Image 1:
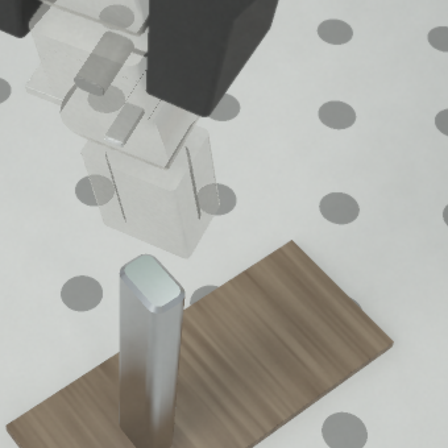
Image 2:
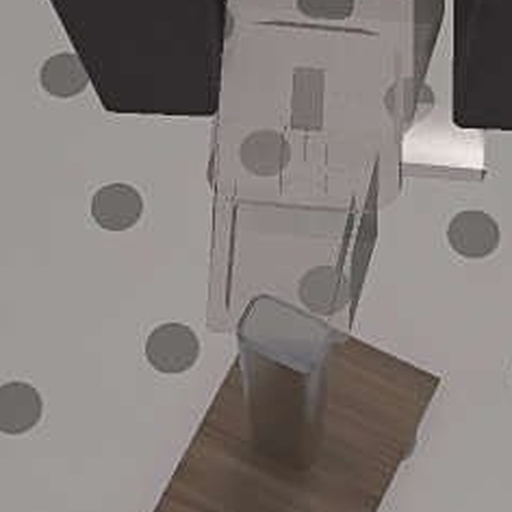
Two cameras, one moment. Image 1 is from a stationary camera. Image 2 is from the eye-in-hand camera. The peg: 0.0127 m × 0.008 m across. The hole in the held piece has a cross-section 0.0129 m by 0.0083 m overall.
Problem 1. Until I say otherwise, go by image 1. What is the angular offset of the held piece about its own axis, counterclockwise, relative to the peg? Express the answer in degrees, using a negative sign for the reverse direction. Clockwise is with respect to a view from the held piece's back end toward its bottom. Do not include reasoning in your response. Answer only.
24
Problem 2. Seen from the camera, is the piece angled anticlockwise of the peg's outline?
Yes
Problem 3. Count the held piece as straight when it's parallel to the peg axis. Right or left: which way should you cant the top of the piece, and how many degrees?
Right, 8 degrees
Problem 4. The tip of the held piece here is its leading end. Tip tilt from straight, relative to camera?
6° away from the camera.
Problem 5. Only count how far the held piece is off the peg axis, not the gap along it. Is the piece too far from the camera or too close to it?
Too far from the camera, by 1.5 mm.
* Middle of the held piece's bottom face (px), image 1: (161, 214)
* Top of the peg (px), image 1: (152, 280)
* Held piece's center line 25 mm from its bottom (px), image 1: (142, 133)
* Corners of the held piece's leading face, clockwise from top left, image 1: (136, 169), (221, 203), (188, 261), (101, 224)
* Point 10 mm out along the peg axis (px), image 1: (153, 249)
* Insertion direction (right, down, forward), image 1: [-0.01, 0.60, 0.80]
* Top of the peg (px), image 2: (284, 330)
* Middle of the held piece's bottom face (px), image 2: (279, 293)
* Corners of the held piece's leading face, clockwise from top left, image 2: (213, 244), (350, 255), (348, 344), (205, 333)
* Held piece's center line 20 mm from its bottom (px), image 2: (295, 199)
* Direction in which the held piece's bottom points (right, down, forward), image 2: [-0.09, 0.43, 0.90]
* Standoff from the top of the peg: 0.0188 m
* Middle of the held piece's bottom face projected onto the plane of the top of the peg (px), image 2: (281, 343)
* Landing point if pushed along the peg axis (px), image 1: (158, 274)
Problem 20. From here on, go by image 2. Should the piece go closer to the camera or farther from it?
Farther
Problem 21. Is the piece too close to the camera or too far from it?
Too close
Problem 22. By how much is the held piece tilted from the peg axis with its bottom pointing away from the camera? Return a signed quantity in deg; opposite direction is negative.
-9
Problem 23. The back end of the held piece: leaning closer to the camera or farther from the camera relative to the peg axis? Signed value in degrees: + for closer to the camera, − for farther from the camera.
-9
